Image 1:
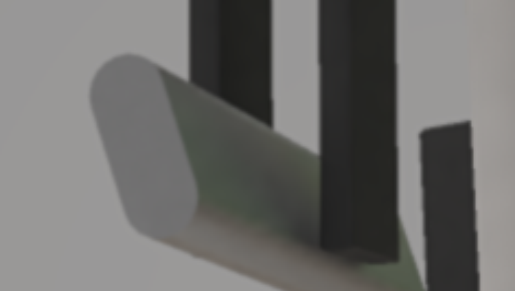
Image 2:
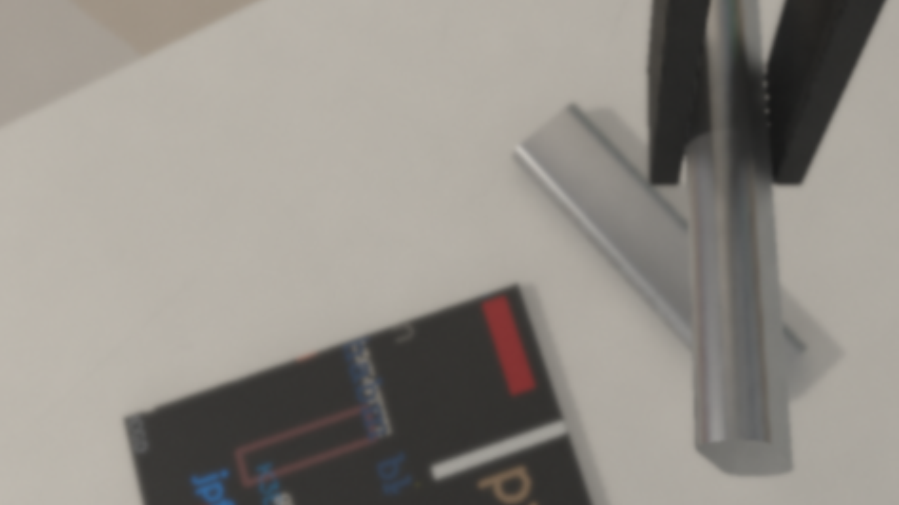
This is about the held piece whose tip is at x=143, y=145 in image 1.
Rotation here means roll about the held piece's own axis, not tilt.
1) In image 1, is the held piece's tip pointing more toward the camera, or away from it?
Toward
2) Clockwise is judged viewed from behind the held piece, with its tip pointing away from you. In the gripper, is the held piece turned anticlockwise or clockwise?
Clockwise
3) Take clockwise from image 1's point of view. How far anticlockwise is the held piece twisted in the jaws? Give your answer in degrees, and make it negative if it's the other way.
19
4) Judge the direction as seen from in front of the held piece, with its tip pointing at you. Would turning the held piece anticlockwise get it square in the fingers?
No
